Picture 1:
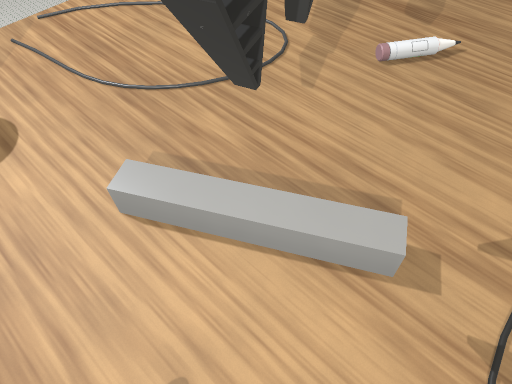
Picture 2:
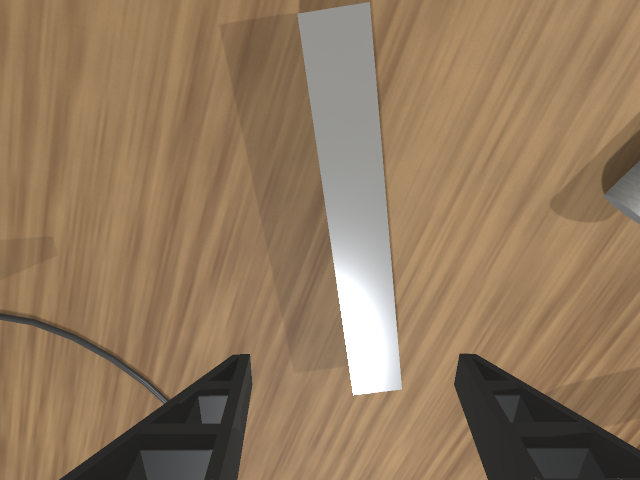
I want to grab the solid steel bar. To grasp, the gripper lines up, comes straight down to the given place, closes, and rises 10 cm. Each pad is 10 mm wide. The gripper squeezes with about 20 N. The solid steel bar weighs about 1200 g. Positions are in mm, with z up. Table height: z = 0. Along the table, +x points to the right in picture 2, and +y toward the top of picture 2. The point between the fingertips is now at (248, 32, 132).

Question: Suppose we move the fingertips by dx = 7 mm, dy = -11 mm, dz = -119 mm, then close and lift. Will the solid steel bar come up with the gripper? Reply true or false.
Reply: true
